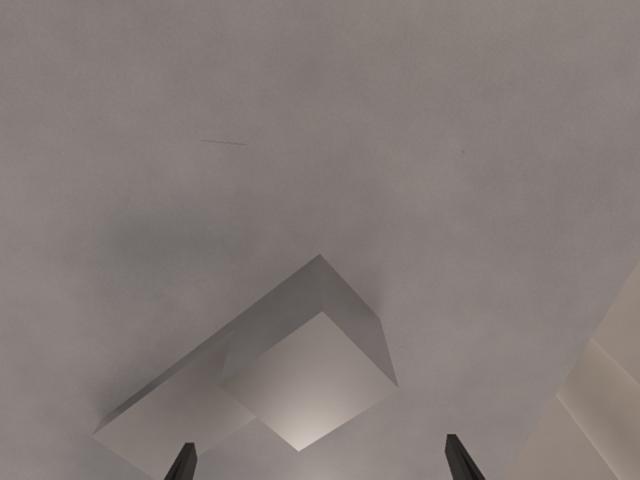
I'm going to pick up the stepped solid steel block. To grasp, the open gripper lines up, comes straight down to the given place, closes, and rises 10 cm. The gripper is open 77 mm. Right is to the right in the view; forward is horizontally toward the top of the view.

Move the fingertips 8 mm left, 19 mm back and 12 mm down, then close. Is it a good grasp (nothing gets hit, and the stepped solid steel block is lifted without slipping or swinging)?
No.

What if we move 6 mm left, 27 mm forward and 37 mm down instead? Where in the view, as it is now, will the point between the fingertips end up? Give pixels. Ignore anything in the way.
(302, 306)

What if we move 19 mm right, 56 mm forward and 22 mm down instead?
(382, 253)

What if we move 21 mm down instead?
(319, 395)

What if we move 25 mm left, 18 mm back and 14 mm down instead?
(250, 451)

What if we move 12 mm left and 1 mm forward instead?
(282, 446)
